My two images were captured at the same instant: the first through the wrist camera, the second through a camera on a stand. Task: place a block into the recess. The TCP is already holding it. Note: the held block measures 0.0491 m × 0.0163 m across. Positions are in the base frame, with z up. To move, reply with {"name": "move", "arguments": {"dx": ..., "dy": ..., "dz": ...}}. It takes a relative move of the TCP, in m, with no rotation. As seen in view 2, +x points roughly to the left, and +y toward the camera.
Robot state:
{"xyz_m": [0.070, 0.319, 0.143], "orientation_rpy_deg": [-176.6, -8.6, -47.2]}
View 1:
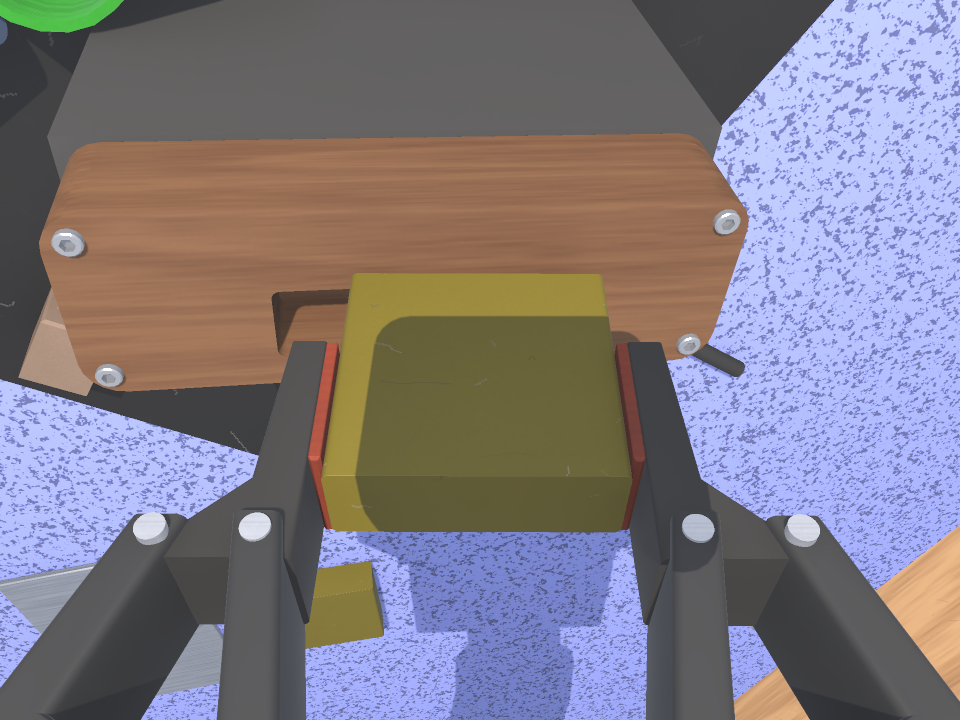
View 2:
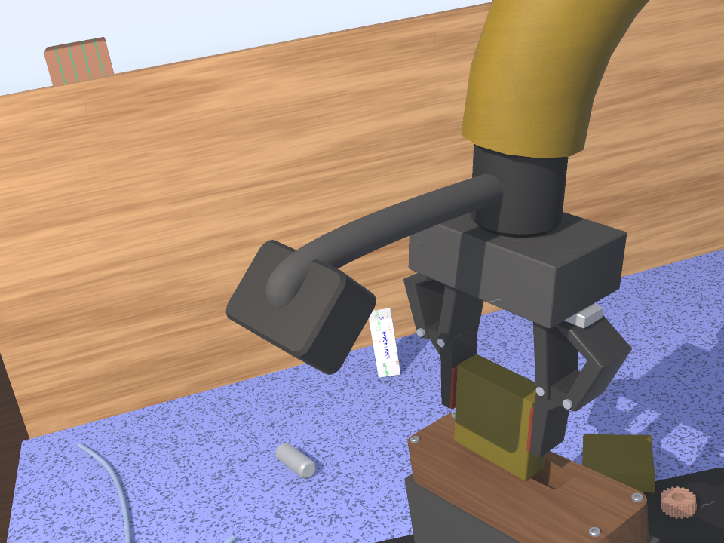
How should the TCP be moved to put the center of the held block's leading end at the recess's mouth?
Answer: {"name": "move", "arguments": {"dx": -0.015, "dy": 0.008, "dz": -0.004}}
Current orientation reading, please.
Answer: [-176.6, -8.6, -47.2]
